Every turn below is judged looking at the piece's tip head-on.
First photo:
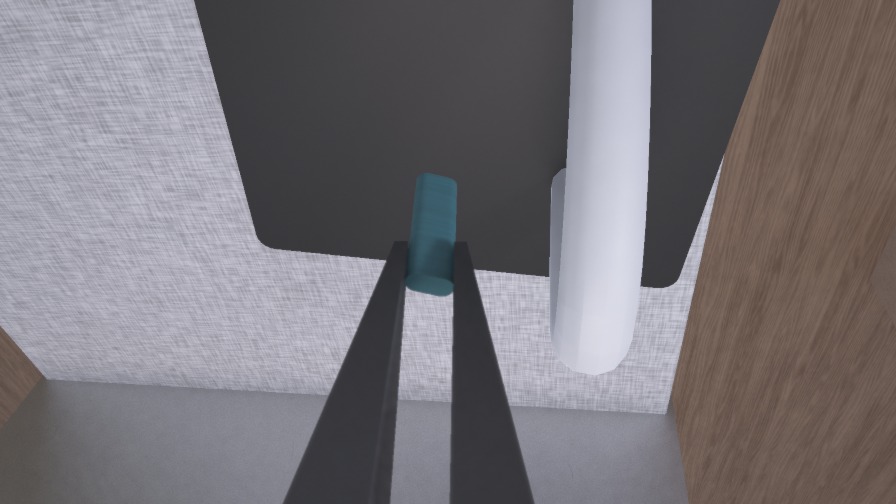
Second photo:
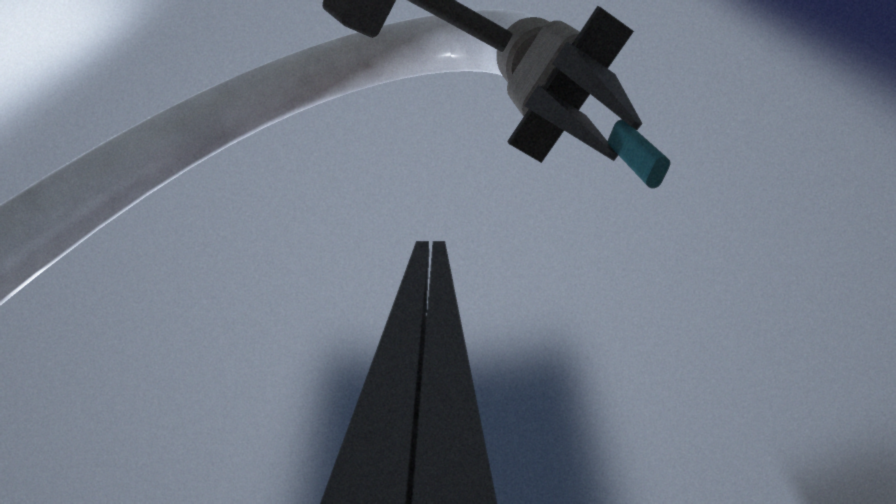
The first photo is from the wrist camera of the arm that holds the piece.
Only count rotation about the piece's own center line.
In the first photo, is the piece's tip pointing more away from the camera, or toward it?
Away
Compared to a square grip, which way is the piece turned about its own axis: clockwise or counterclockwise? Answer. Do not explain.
Counterclockwise
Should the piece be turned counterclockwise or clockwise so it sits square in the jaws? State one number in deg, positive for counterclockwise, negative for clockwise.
-15
